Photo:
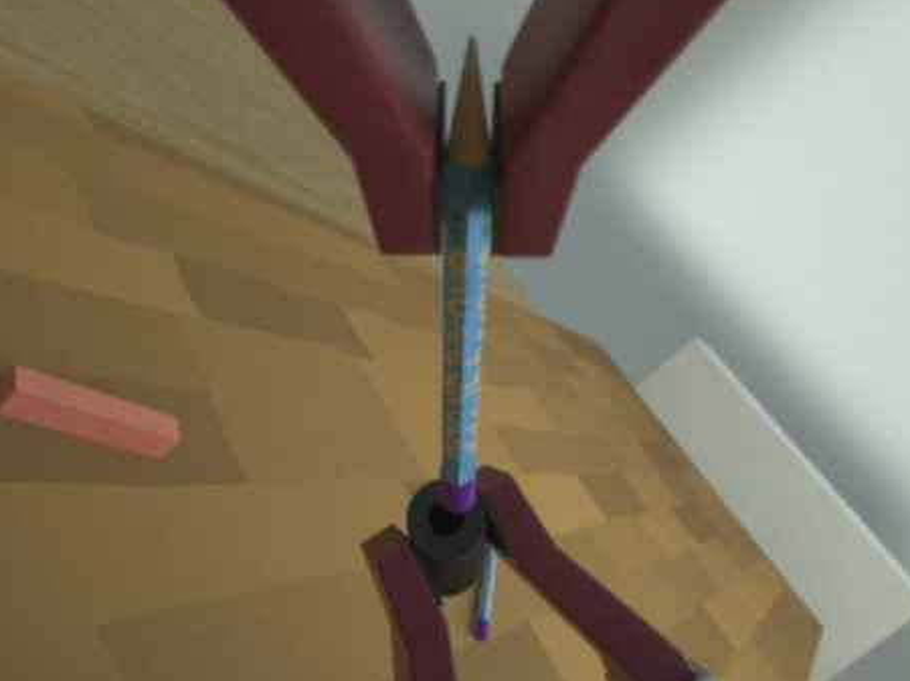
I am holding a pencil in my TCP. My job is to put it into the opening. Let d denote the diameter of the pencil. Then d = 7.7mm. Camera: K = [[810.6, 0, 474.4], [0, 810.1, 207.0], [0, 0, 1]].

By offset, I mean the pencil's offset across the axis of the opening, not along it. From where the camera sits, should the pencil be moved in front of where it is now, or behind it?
in front
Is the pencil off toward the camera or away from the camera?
away from the camera
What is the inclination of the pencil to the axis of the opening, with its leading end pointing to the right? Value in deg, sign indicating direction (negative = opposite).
-1
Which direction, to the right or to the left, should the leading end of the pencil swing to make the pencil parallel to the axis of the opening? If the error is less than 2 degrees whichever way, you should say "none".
none
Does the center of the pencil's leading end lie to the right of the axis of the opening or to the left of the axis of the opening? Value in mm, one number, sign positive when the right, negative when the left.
+2.5
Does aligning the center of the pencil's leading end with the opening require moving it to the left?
Yes
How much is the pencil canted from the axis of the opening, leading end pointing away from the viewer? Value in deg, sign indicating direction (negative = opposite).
-11
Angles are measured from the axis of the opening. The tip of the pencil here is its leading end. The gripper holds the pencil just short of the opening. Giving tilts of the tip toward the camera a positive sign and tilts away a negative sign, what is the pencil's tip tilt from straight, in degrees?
+11°
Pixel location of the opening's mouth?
(445, 517)
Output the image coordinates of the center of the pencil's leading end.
(457, 498)
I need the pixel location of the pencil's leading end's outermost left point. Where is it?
(443, 498)
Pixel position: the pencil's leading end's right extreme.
(470, 498)
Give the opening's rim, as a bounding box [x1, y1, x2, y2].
[427, 498, 464, 536]
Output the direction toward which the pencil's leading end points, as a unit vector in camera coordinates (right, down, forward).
[-0.03, 0.76, 0.64]
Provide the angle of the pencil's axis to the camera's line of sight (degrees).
30 degrees
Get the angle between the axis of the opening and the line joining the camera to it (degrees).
18 degrees
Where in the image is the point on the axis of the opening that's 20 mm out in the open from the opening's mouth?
(445, 484)
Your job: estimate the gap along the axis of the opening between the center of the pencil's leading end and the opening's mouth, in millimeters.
7.2 mm
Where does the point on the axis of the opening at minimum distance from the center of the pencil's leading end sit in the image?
(445, 506)
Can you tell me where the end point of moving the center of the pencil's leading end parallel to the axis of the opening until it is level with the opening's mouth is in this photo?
(457, 509)
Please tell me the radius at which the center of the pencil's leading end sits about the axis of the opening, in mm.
2.9 mm
